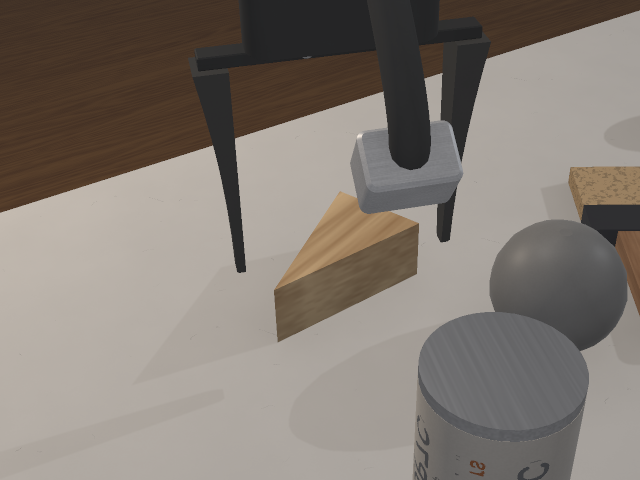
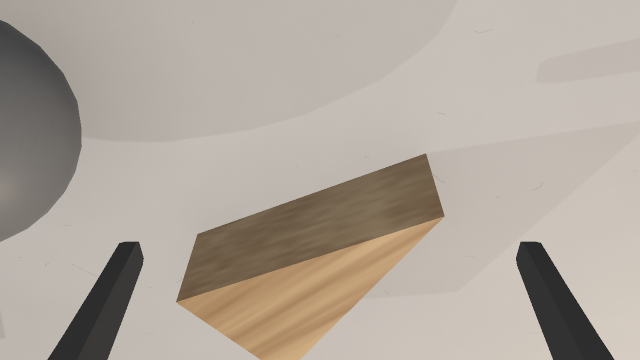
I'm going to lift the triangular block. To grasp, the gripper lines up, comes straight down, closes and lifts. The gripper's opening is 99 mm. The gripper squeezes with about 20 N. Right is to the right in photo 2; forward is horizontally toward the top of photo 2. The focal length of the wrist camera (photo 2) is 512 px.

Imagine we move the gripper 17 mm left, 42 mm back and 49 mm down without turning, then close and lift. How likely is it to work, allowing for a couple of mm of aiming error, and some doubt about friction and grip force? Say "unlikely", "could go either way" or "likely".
likely

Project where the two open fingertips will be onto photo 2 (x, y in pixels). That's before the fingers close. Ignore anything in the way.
(156, 244) and (410, 244)
